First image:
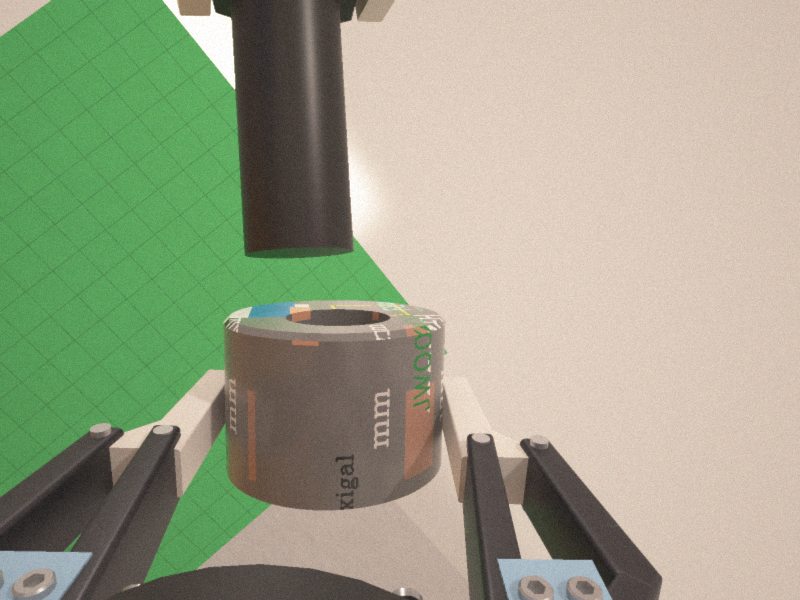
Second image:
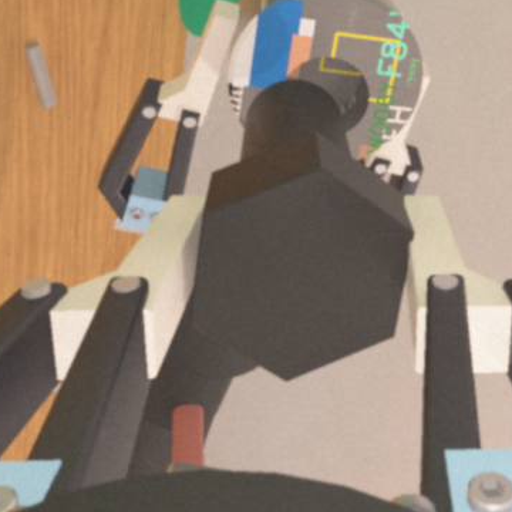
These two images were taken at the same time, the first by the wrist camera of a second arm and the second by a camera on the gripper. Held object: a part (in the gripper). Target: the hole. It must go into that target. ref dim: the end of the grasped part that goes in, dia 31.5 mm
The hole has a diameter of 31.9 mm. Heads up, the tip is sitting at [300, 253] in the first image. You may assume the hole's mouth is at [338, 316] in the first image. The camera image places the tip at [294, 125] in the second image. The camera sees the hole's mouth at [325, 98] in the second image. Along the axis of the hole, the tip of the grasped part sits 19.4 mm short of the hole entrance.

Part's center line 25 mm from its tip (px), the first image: [295, 168]
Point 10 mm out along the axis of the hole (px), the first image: [338, 284]
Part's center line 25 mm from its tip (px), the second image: [295, 152]
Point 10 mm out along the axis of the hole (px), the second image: [327, 110]
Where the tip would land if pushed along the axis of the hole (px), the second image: [291, 100]
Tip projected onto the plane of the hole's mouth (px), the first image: [300, 318]
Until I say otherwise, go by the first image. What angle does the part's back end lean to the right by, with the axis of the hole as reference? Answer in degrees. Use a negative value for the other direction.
-3.4
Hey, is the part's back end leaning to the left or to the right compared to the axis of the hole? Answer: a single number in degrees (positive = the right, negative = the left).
-3.4
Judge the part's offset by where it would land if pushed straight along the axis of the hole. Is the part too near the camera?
Yes
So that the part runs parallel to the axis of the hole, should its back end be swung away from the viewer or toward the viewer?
Toward
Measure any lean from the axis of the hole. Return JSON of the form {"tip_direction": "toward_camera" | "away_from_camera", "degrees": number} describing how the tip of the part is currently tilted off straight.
{"tip_direction": "toward_camera", "degrees": 7.8}
